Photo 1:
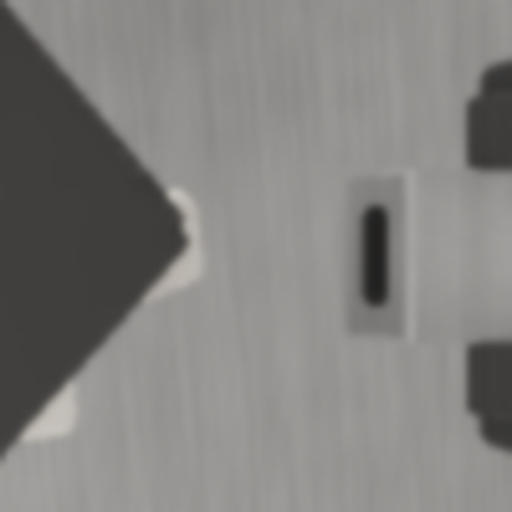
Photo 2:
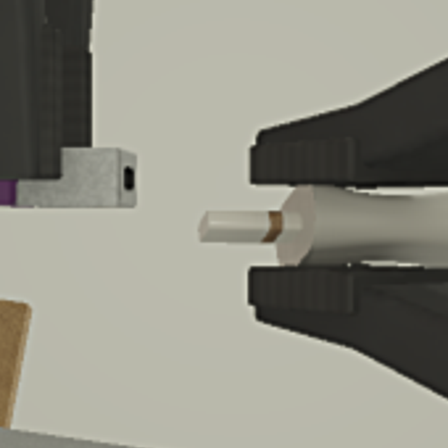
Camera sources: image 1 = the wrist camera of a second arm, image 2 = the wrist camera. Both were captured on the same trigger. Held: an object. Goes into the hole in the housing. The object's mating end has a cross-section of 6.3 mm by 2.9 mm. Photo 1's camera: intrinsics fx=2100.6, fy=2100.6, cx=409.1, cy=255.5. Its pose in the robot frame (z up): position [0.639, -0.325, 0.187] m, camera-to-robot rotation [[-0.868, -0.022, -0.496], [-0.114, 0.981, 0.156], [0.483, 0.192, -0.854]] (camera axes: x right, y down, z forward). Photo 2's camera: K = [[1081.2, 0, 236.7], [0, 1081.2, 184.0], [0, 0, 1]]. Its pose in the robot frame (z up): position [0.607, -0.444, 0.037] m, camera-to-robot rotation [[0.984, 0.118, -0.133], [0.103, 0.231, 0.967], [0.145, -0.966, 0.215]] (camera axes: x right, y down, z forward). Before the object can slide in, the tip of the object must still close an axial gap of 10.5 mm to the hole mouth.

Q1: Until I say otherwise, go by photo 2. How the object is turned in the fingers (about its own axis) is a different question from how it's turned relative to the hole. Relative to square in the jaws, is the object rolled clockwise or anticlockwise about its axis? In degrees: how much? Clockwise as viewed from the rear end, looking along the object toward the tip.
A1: 22 degrees clockwise
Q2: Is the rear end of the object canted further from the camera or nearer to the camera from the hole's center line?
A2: further
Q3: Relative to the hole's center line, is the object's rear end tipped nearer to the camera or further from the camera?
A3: further
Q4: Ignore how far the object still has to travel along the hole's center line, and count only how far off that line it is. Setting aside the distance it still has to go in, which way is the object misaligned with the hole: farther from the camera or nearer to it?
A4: Nearer
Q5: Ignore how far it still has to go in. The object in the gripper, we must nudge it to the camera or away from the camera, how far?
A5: Away from the camera, 2 mm.
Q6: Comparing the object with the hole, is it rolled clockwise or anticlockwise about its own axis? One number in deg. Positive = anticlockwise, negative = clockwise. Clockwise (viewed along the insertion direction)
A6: -22
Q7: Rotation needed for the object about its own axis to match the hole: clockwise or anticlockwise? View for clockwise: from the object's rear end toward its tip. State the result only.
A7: anticlockwise
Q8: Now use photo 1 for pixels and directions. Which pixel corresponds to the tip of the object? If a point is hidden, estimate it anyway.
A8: (187, 232)
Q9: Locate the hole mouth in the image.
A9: (375, 256)
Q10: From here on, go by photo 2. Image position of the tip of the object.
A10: (203, 226)
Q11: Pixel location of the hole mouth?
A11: (129, 178)
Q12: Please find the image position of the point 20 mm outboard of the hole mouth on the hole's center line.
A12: (275, 179)
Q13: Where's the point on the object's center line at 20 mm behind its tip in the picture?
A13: (343, 228)
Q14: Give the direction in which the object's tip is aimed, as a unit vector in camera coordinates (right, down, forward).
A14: [-0.97, -0.02, -0.26]
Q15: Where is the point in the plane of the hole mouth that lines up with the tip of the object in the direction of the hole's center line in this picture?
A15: (126, 226)
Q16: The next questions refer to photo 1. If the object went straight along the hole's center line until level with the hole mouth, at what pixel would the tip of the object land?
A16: (321, 233)
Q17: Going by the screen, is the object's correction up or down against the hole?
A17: The correction is down on the screen.
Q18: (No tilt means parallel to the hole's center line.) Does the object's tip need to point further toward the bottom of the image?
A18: Yes
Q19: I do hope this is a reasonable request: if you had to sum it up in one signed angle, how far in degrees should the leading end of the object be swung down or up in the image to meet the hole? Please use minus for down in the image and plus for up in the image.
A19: -21°
